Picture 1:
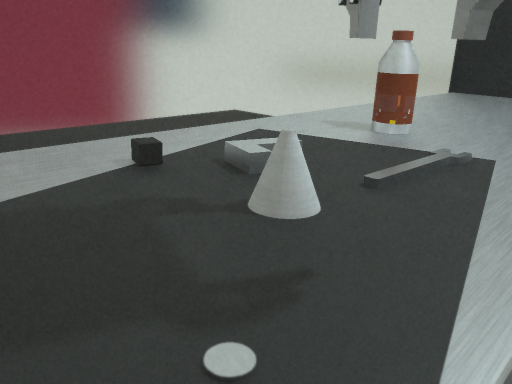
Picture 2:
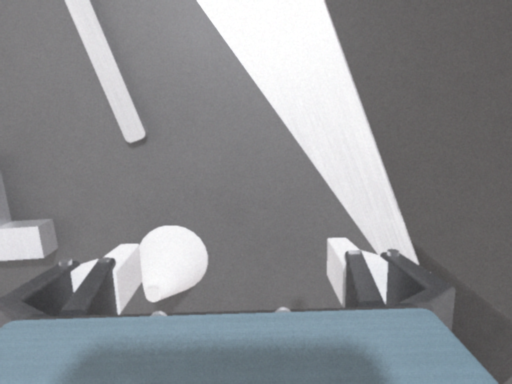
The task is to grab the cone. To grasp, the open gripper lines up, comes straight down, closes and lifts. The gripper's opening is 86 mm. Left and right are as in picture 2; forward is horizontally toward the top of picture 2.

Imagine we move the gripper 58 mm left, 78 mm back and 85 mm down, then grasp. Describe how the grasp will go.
The fingers miss it, and close on air.

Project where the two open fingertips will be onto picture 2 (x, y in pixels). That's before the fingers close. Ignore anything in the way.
[103, 316] and [220, 312]

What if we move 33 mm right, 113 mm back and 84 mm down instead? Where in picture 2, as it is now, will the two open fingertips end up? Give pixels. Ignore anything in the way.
[228, 359] and [342, 355]

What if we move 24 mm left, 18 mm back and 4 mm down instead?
[96, 295] and [275, 290]
